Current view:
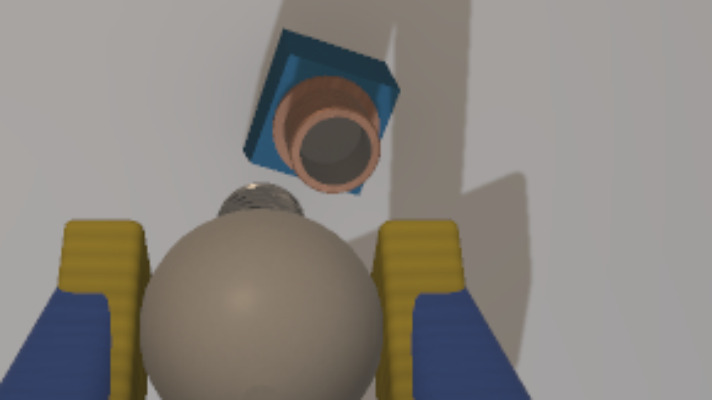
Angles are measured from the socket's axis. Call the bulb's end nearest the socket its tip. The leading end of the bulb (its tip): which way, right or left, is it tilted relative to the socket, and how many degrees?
Right, 5°
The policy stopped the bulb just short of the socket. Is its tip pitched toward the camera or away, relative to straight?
Its tip is pitched toward the camera.
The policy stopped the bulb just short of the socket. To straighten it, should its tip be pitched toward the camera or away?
Its tip should be pitched away from the camera.
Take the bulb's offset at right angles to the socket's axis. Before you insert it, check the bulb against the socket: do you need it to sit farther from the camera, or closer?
Farther
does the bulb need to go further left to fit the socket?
no
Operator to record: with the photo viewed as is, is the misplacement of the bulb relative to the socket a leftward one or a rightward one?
Leftward
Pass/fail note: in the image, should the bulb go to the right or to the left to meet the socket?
To the right
